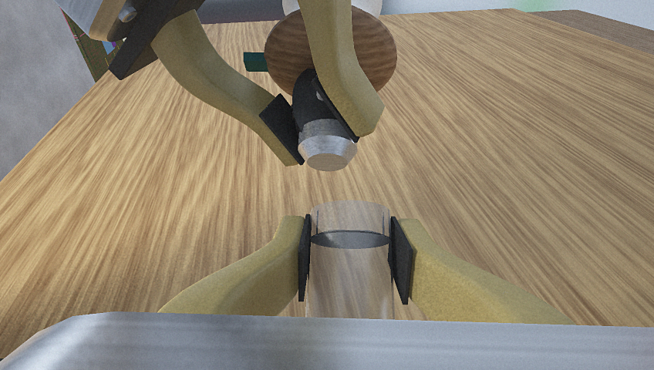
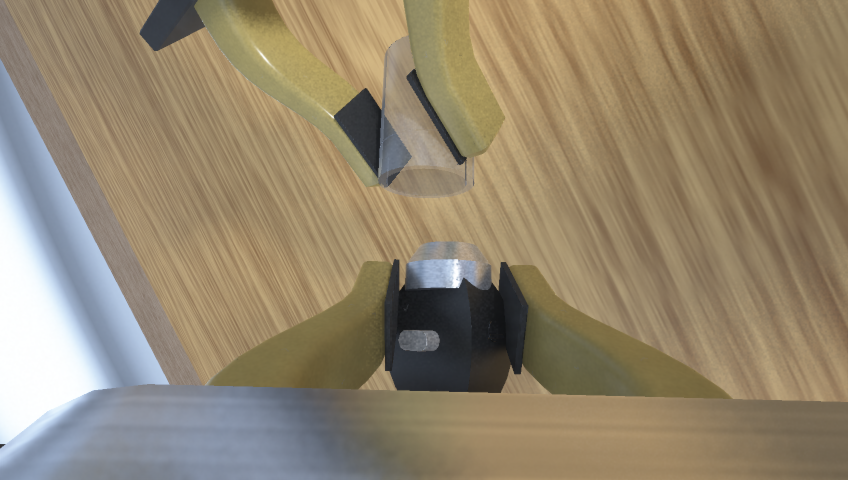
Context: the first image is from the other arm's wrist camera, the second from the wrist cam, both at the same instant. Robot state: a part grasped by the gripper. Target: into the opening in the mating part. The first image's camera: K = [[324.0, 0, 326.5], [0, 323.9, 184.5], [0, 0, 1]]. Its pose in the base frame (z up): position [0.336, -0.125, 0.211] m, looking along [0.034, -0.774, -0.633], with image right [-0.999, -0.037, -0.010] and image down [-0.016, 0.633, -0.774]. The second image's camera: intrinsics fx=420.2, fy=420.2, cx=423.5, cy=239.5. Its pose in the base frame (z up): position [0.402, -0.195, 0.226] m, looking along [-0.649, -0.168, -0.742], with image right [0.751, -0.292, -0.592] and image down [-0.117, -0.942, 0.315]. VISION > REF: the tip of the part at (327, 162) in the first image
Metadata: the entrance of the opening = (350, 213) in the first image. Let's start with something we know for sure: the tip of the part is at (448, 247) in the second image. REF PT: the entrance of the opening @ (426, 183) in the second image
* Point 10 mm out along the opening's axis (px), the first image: (350, 184)
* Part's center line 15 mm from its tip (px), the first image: (328, 125)
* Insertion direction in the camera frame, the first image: [-0.03, 0.92, -0.38]
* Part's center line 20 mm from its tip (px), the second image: (447, 330)
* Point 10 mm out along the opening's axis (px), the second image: (425, 220)
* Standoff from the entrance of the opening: 18.0 mm
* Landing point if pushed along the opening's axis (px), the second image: (449, 177)
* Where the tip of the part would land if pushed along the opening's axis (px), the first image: (325, 212)

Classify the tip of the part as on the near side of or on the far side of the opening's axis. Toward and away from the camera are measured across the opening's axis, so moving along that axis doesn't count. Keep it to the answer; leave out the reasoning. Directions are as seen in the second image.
Near side

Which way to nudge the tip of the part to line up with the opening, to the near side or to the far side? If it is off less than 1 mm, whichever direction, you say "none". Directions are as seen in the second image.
Far side
